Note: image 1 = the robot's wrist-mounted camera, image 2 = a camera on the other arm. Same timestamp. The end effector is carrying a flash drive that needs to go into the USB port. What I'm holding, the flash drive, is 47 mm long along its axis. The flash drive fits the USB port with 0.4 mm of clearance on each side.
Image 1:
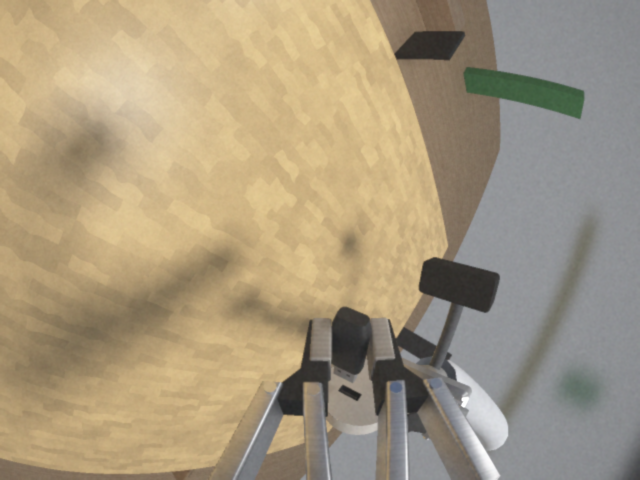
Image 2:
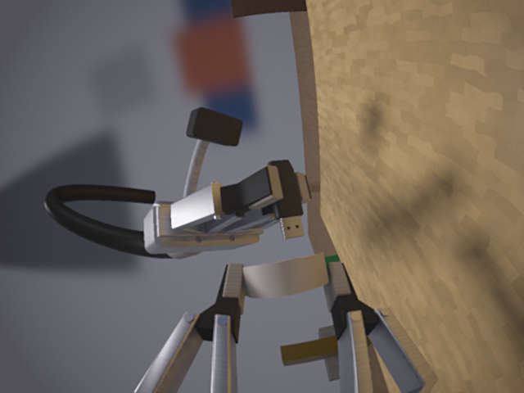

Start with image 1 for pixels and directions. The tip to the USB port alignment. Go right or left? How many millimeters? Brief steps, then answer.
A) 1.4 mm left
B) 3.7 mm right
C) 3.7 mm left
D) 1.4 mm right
Tip at (345, 375), USB port at (349, 392)
Gap along the axis ≈ 11.8 mm
Pushed straight in, it lands at (344, 385)
Its miss has a component of 6.6 px left
Scale that way ≈ 1.8 px/mm
Offset = 6.6 / 1.8 = 3.7 mm
Answer: B
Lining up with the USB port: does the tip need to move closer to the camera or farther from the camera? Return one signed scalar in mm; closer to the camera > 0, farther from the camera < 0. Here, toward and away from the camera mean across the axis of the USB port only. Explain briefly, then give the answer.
Image 1: tip at (345, 375), USB port at (349, 392)
Image 2: tip at (293, 237), USB port at (288, 259)
Let g be the gap along the axis, d the offset away from image 1's camera, and s the offset to the right in image 1
s ≈ -3.7 mm
In image 1 it looks 8.9 mm out along the axis: 0.44 g + 0.9 d + 0.02 s = 8.9
In image 2 it looks 11.8 mm out along the axis: 1.0 g = 11.8
Solving: g = 11.8 mm, d = 4.2 mm
Answer: 4.2
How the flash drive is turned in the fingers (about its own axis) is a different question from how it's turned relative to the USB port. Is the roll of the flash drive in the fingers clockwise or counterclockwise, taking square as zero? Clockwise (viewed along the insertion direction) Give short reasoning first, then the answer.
Across its tip, its midline runs from (335, 370) to (355, 380)
Square in the fingers, that would run from (333, 375) to (356, 375)
So it's rolled about 31° clockwise
Answer: Clockwise
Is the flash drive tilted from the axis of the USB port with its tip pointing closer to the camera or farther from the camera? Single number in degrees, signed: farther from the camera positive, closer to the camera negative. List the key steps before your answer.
Tip at (345, 375)
30 mm back along its center line: (349, 342)
If it were straight, that would be at (348, 343)
The difference has a component of 1.1 px farther from the camera
At about 1.76 px/mm, that's 1.1 / 1.76 = 0.6 mm
Its rear end leans asin(0.6 / 30) = 1° that way, so its tip points closer to the camera
Answer: -1
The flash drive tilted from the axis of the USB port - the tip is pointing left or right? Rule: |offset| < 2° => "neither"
neither
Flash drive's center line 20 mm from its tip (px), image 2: (287, 204)
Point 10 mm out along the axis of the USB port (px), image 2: (284, 242)
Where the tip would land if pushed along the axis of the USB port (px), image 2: (297, 257)
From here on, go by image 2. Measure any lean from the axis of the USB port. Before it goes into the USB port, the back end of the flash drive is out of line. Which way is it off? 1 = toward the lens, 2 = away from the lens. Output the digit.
1
